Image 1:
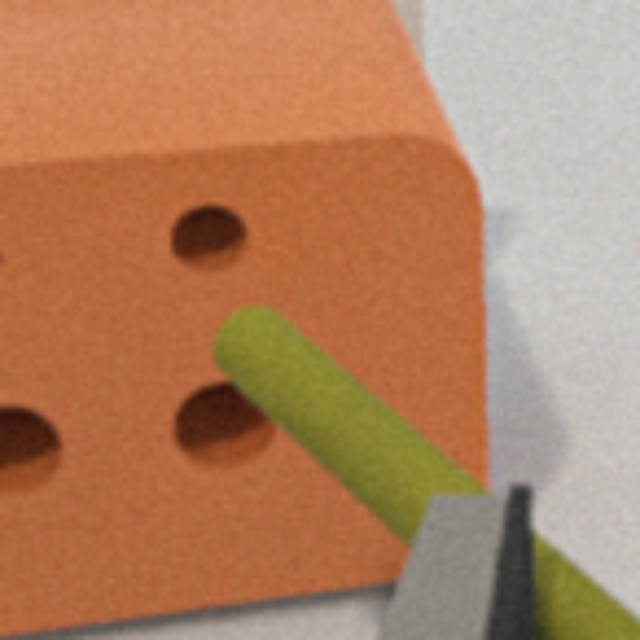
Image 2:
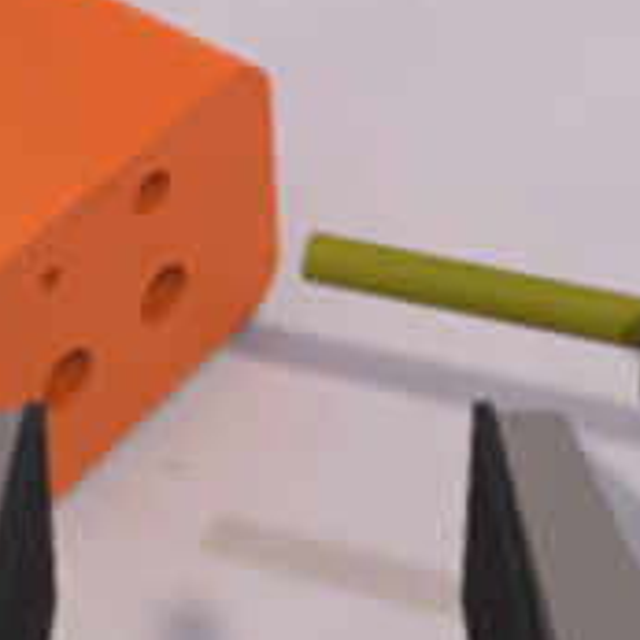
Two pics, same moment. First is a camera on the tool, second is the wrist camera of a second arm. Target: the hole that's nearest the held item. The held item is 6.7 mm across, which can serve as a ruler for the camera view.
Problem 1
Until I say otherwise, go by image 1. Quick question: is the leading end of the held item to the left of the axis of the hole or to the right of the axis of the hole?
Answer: Right

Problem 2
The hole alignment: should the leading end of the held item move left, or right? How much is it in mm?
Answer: Left, 2.0 mm

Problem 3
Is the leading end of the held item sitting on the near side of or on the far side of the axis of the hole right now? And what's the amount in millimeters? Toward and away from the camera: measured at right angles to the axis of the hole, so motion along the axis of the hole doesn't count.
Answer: Near side, 2.0 mm

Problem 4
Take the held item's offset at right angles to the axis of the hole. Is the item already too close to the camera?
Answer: Yes

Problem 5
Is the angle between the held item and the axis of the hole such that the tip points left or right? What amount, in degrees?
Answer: Left, 20.1°

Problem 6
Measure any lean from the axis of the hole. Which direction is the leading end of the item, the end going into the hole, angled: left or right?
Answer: left
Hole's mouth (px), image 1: (209, 239)
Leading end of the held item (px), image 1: (250, 343)
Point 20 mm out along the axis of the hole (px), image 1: (224, 335)
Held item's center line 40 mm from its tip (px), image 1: (501, 566)
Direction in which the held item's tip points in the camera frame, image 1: [-0.59, -0.35, 0.73]
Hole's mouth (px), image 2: (152, 193)
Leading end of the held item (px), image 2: (309, 256)
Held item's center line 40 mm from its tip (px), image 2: (613, 318)
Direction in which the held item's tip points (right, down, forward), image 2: [-0.94, -0.18, 0.27]
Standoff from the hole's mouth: 26.1 mm
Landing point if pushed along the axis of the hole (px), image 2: (160, 175)
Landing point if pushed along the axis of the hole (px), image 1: (227, 216)

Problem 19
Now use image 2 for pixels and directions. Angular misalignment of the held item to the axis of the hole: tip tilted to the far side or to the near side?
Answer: Near side
